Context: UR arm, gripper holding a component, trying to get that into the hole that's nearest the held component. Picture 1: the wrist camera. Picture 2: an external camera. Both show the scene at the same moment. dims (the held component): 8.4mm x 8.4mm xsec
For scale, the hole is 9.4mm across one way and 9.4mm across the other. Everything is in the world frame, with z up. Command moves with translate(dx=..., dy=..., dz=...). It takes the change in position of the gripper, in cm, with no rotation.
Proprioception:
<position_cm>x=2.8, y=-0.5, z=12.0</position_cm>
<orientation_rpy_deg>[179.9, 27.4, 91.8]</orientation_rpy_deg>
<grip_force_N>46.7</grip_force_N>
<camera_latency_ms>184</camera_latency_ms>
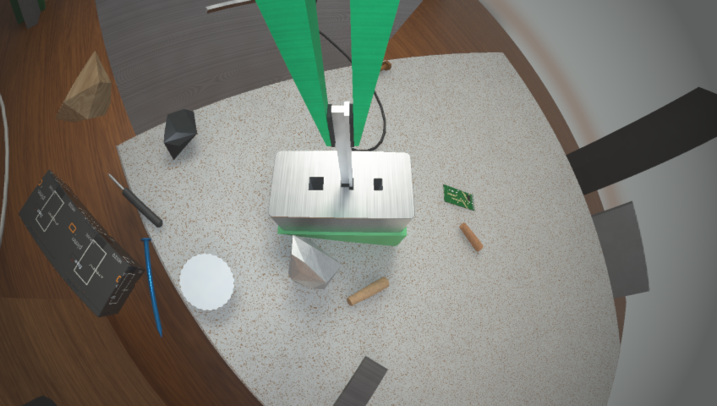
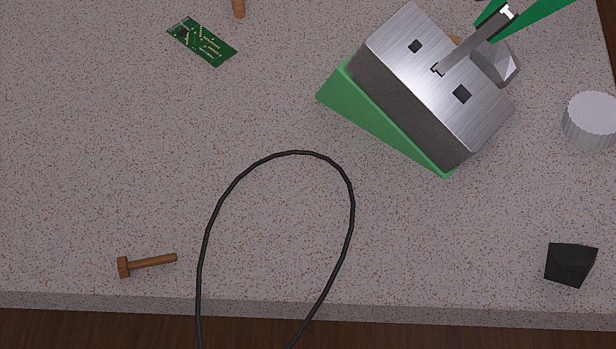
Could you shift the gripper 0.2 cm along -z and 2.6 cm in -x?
translate(dx=-2.6, dy=0.0, dz=-0.2)
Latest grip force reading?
46.7 N
